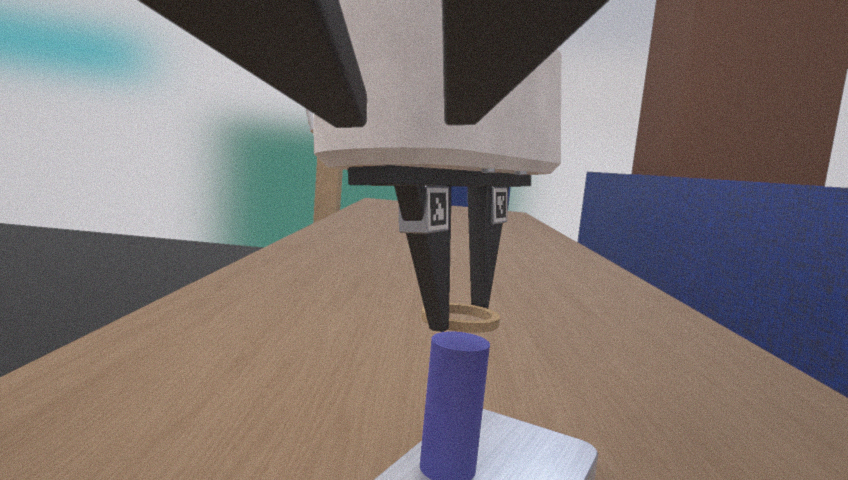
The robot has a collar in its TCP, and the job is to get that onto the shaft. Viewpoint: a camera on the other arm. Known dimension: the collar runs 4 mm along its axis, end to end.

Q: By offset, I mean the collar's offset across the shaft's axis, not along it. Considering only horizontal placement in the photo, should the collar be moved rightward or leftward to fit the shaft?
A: It should be moved rightward.
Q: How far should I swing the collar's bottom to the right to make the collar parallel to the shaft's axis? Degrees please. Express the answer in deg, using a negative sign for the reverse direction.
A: 0
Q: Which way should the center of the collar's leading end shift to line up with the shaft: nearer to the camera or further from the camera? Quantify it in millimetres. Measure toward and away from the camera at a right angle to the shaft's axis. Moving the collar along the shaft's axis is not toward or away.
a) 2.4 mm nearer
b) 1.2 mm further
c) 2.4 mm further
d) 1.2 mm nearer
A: c
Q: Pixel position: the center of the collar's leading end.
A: (460,321)
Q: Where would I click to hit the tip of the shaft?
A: (460,340)
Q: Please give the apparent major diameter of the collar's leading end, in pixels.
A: 78
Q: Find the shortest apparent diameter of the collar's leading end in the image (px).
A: 20
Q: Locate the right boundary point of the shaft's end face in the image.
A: (490,344)
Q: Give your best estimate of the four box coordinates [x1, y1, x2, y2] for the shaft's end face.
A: [431, 331, 490, 351]
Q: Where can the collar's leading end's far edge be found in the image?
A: (461,312)
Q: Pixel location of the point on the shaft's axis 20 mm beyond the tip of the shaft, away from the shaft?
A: (465,295)
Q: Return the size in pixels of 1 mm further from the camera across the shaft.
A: 0.7
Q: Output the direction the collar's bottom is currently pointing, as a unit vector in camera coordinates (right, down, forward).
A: [-0.09, 0.99, 0.11]
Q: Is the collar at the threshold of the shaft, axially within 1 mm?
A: no
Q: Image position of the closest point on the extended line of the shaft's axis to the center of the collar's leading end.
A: (462,320)
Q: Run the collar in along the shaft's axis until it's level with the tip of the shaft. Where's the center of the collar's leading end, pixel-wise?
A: (457,342)
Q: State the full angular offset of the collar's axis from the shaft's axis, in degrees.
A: 2
